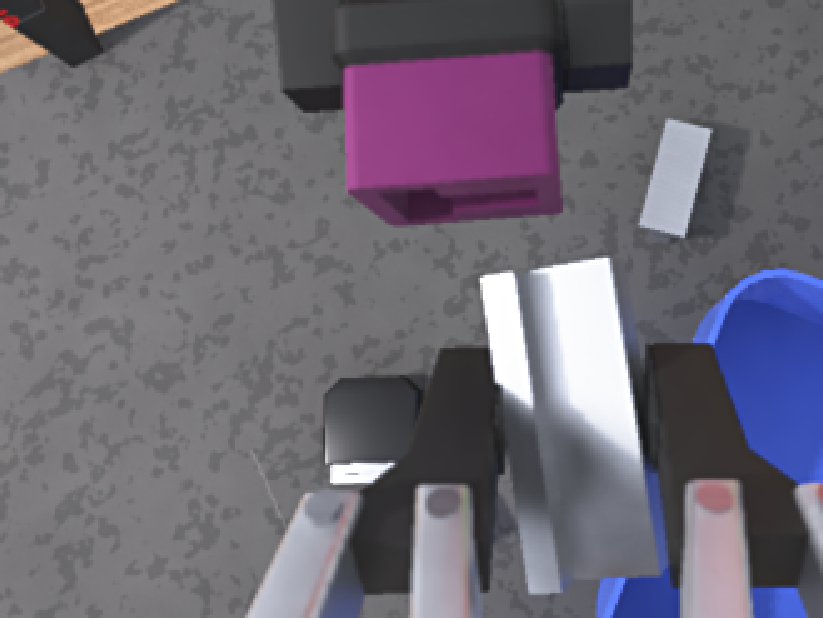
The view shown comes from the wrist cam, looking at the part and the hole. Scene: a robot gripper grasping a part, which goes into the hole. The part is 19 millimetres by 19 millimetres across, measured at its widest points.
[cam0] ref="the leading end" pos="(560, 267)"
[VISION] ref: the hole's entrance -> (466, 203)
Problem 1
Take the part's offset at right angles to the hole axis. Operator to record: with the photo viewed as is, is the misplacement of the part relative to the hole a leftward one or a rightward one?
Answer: Rightward

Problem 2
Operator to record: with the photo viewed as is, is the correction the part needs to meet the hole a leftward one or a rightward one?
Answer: Leftward

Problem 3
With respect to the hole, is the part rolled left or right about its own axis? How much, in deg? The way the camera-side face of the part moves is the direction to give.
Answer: left, 21°

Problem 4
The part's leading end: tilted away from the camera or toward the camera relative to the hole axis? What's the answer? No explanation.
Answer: toward

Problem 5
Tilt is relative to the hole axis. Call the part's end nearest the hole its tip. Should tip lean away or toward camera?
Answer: away

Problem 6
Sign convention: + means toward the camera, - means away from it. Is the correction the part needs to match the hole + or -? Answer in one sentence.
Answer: The correction is +.

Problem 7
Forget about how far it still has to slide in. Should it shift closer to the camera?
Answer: Yes

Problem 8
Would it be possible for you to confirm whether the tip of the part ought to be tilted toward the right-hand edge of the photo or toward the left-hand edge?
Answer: It ought to be tilted toward the right-hand edge.

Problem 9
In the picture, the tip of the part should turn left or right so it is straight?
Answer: right

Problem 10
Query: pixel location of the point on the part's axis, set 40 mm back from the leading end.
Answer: (600, 520)

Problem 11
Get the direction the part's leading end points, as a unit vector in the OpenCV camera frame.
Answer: [-0.16, -0.98, 0.09]

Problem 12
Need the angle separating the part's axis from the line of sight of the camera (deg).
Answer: 88°

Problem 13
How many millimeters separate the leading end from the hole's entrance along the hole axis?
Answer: 9.5 mm

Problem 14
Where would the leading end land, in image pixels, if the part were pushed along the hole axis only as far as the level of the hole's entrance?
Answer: (556, 209)
